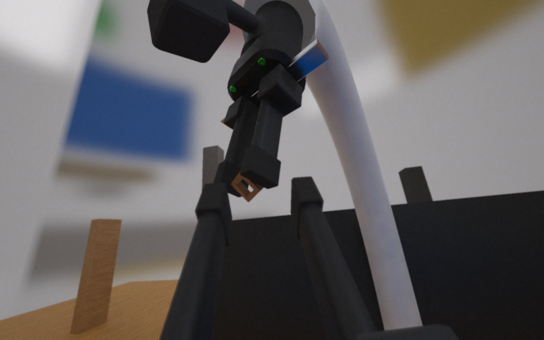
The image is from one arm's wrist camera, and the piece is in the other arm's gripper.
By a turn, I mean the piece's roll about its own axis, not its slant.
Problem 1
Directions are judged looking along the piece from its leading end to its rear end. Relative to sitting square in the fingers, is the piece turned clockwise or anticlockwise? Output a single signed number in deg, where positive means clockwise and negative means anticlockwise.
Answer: -19.1
